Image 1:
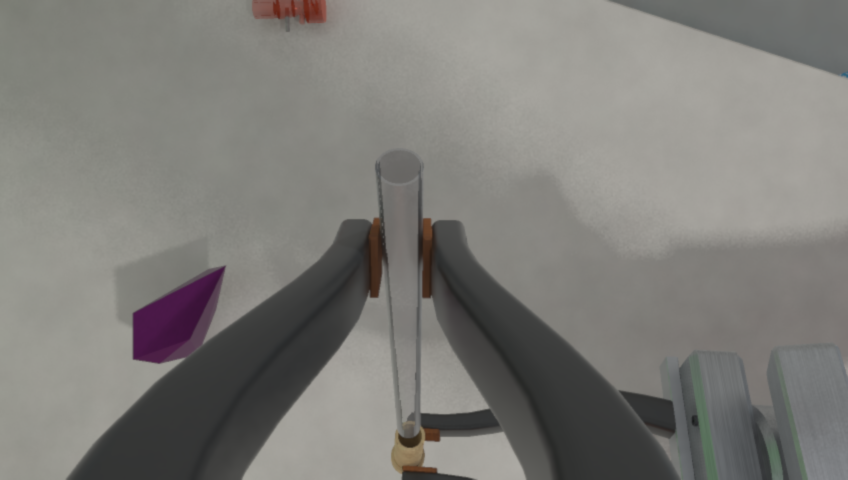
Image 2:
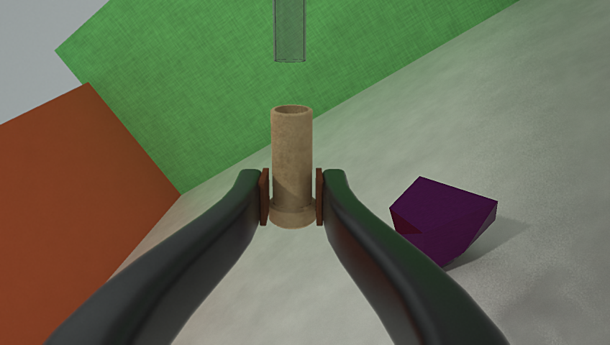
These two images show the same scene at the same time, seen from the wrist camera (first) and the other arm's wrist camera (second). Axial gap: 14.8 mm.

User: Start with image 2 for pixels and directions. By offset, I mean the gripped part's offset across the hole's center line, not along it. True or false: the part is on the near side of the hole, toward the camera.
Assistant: False
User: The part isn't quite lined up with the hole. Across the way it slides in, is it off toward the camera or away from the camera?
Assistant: away
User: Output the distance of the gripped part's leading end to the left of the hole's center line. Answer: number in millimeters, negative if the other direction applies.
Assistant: 0
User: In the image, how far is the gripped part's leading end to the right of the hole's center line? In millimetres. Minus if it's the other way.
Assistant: 0
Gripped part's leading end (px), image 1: (408, 426)
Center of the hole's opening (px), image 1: (410, 435)
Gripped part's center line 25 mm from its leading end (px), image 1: (407, 406)
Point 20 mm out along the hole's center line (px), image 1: (411, 421)
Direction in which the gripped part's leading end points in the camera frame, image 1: [-0.01, 0.55, 0.84]
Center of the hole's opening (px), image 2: (291, 109)
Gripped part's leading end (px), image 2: (289, 60)
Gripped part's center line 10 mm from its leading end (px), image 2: (289, 25)
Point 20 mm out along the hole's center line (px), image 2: (290, 43)
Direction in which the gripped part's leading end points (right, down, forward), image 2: [0.00, 0.94, 0.33]
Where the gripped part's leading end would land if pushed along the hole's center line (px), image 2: (290, 108)
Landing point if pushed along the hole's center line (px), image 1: (407, 436)
